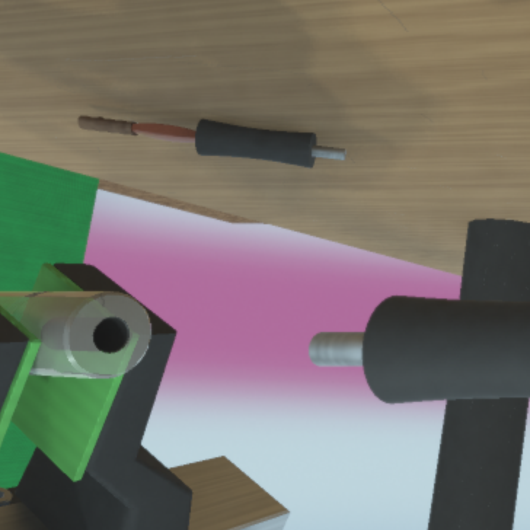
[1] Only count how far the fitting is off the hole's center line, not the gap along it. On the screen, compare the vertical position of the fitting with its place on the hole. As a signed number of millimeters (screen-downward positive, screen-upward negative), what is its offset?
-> +0.9 mm
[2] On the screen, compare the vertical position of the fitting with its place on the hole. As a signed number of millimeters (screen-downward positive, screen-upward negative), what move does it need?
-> -0.9 mm
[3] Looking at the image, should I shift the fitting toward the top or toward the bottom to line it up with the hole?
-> Shift it toward the top of the image.
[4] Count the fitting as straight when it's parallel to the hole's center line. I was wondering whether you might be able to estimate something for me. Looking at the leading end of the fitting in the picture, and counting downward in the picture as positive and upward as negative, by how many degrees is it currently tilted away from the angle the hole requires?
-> +2°
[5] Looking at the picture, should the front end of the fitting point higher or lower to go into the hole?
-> higher
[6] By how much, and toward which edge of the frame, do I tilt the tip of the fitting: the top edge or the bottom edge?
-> 2° toward the top edge
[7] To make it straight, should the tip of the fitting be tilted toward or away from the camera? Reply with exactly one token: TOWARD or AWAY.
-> AWAY
